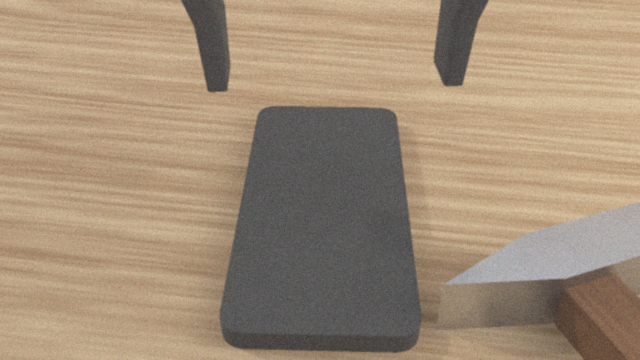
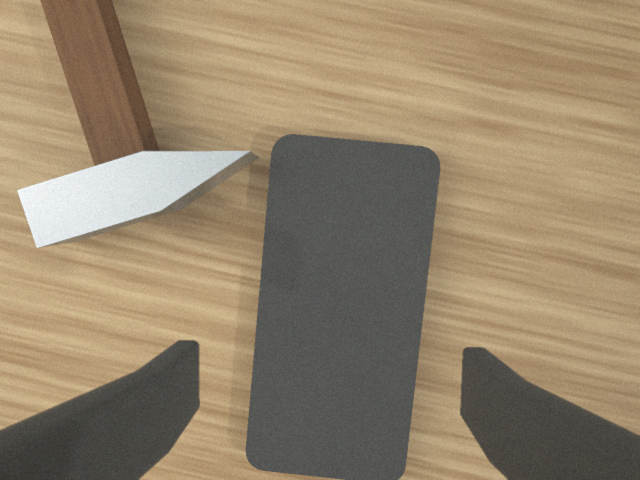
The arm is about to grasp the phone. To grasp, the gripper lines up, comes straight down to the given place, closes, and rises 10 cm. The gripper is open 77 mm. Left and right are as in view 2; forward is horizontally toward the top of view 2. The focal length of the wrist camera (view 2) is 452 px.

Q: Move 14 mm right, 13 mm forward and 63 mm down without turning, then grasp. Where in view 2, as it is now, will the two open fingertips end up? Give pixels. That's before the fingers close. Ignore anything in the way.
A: (273, 291) and (452, 295)

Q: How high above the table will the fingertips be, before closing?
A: -2 mm

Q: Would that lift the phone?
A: No.
